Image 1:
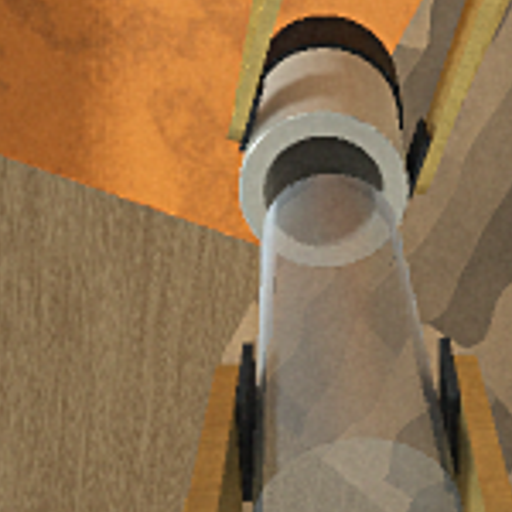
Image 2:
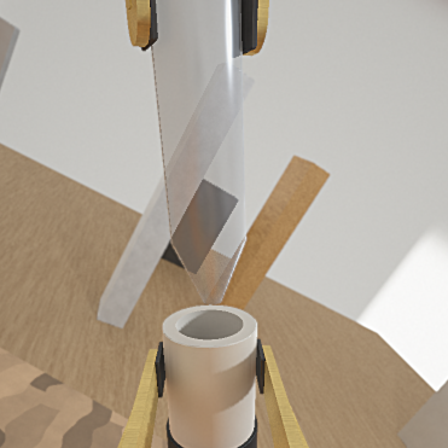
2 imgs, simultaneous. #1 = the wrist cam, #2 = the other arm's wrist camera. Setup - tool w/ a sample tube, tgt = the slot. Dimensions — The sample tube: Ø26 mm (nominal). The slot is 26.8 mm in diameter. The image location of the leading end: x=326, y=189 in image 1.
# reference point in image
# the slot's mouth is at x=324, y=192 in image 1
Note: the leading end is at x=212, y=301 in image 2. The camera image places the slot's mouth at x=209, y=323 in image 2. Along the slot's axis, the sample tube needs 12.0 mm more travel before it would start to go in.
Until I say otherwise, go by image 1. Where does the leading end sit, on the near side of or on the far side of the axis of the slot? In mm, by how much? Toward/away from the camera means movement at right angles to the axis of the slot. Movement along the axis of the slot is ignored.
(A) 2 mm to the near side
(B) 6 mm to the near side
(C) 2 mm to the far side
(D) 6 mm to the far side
B
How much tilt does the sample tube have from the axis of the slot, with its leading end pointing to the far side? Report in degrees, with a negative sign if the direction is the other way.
0
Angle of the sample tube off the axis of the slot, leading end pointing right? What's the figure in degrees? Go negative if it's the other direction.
-2
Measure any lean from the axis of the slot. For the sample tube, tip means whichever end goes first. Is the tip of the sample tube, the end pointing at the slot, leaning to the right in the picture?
No
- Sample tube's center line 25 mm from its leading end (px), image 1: x=331, y=240
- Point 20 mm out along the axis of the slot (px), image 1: x=323, y=231
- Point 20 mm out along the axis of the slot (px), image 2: x=208, y=275
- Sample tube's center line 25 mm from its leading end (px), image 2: x=208, y=235
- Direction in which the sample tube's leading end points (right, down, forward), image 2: [0.03, 0.91, 0.41]
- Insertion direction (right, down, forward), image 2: [0.00, 0.92, 0.40]
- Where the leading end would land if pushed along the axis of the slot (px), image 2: x=213, y=330
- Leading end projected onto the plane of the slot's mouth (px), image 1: x=326, y=167
